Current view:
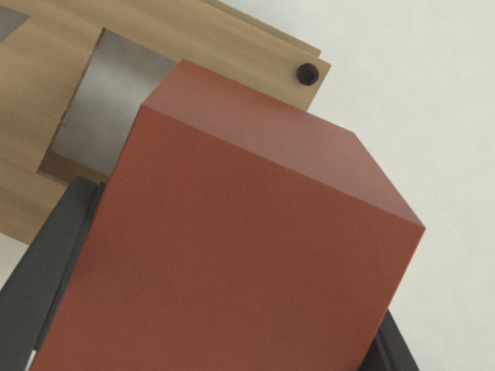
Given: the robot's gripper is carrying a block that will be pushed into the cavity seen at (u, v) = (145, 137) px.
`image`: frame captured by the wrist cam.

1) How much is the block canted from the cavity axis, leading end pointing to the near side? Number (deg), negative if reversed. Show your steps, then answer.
Leading end at (231, 178)
50 mm back along its center line: (226, 245)
If it were straight, that would be at (237, 276)
The difference has a component of 28.3 px to the near side
At about 4.42 px/mm, that's 28.3 / 4.42 = 6.4 mm
Its tail end leans asin(6.4 / 50) = 7° that way, so its leading end points to the far side
Answer: -7
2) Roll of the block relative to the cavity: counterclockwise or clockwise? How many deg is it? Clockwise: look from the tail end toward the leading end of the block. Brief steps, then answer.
Across its leading end, its midline runs from (147, 141) to (315, 214)
Matched to the cavity, that would run from (149, 137) to (313, 219)
So it's rolled about 3° counterclockwise
Answer: 3° counterclockwise
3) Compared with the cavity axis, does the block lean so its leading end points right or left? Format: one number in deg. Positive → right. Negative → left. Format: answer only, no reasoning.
4
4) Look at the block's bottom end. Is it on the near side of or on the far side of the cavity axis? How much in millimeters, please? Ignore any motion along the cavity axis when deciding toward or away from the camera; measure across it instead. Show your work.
Leading end at (231, 178), cavity at (145, 137)
Gap along the axis ≈ 24.6 mm
Pushed straight in, it lands at (229, 146)
Its miss has a component of 0.5 px to the far side
Scale that way ≈ 3.01 px/mm
Offset = 0.5 / 3.01 = 0.2 mm
Answer: 0.2 mm to the far side
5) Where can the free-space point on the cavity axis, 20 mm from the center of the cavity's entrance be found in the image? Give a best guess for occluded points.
(138, 161)
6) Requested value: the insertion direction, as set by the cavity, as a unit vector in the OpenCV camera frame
[0.01, -0.21, 0.98]
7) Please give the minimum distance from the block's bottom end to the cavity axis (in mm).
26.6
